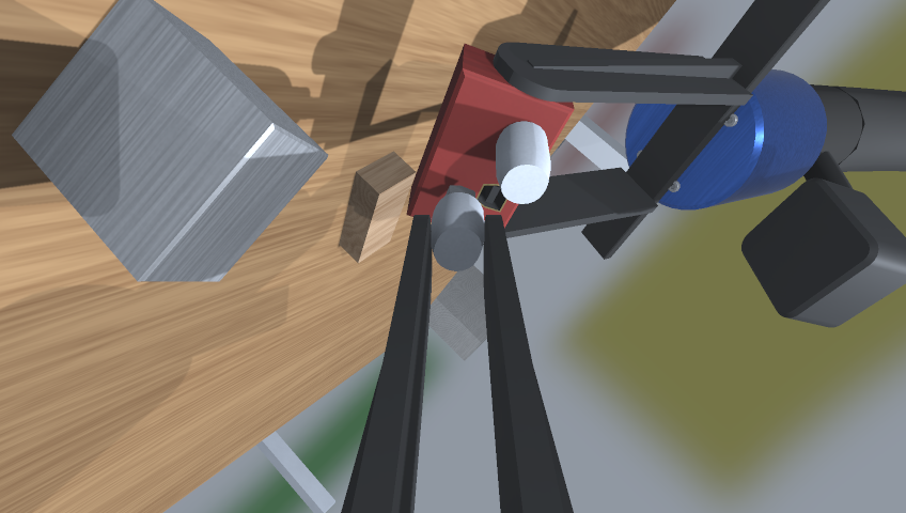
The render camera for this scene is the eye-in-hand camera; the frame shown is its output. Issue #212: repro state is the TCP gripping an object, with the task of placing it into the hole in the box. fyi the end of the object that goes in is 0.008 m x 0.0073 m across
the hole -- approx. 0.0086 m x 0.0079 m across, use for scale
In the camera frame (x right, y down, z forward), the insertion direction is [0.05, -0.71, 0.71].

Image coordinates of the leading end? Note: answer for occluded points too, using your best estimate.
(457, 198)

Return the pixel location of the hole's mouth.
(493, 196)

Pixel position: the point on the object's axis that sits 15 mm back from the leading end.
(457, 221)

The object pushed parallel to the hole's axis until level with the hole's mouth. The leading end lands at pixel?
(458, 189)

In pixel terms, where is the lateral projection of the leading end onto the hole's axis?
(493, 205)

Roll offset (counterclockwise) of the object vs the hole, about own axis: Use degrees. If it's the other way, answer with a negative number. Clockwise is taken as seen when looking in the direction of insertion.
-3.1

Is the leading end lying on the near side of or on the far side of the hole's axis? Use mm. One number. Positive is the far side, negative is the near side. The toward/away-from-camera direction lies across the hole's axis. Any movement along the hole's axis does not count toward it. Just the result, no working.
-2.3

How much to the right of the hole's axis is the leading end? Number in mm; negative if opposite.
-10.3

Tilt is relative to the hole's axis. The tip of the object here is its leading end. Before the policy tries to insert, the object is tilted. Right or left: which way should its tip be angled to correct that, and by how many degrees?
Right, 2.4 degrees

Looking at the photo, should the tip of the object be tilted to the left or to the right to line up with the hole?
To the right.

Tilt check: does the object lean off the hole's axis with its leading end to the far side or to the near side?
far side

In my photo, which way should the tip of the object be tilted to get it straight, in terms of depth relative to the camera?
Toward the camera
